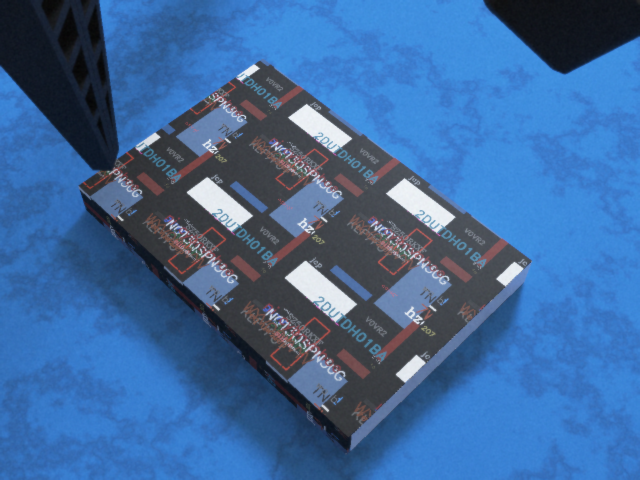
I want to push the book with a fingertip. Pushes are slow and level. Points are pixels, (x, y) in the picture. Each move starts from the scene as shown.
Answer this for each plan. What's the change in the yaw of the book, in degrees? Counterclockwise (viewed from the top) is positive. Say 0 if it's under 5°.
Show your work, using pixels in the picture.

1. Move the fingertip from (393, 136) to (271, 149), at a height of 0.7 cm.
Center of mass: (299, 234)
Looking along the push, its line passes 6.0 cm right of the center of mass.
Pushing on the right turns it counterclockwise.
Answer: 23

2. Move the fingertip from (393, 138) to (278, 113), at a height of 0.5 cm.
Center of mass: (299, 234)
Looking along the push, its line passes 8.1 cm right of the center of mass.
Pushing on the right turns it counterclockwise.
Answer: 11

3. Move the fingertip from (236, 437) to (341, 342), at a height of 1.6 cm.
Center of mass: (299, 234)
Looking along the push, its line passes 6.0 cm right of the center of mass.
Pushing on the right turns it counterclockwise.
Answer: 15

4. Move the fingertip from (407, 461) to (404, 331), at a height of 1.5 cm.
Center of mass: (299, 234)
Looking along the push, its line passes 5.2 cm right of the center of mass.
Pushing on the right turns it counterclockwise.
Answer: 9

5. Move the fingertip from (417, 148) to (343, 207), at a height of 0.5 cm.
Center of mass: (299, 234)
Looking along the push, its line passes 0.1 cm left of the center of mass.
That leaves almost no lever to turn it.
Answer: 0
